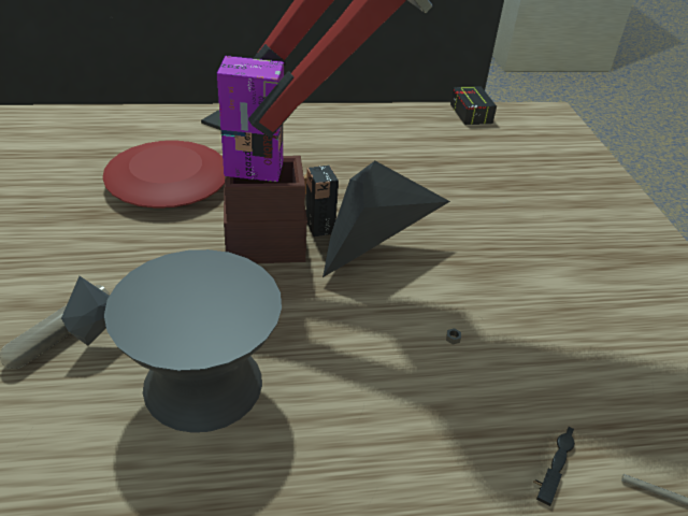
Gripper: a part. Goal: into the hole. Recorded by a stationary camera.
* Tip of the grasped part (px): (254, 169)
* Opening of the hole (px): (264, 170)
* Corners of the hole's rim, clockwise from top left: (233, 160), (293, 159), (296, 181), (233, 182)
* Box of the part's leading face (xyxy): [224, 157, 282, 181]
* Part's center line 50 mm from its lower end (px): (252, 108)
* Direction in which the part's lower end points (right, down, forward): [-0.07, 0.72, 0.69]
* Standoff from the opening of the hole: 2.9 mm
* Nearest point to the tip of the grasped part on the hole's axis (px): (264, 167)
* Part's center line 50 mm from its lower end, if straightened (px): (252, 105)
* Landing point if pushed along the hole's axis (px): (254, 173)
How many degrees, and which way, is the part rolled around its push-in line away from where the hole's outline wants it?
12° clockwise.
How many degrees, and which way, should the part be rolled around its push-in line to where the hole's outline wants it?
12° counterclockwise.
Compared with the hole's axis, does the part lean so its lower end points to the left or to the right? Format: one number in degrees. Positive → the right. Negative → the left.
0
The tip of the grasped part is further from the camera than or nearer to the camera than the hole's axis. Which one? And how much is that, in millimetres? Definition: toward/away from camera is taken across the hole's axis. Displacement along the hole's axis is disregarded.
Nearer, 3.1 mm
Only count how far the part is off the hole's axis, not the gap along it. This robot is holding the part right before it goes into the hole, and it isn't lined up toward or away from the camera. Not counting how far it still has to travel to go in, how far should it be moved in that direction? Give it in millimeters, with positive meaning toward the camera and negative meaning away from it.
-3.1 mm
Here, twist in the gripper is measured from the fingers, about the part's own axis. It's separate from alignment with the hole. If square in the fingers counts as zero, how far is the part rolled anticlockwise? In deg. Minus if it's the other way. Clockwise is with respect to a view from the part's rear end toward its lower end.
-29
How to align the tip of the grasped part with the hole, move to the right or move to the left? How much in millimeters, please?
Right, 7.2 mm
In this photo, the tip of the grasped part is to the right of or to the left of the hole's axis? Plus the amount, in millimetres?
Left, 7.2 mm
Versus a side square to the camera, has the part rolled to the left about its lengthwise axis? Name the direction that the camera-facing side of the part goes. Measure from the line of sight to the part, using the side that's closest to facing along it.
Yes
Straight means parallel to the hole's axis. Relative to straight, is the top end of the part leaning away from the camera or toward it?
It leans 4 degrees toward the camera.
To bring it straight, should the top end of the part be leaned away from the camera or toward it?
Lean it 4 degrees away from the camera.
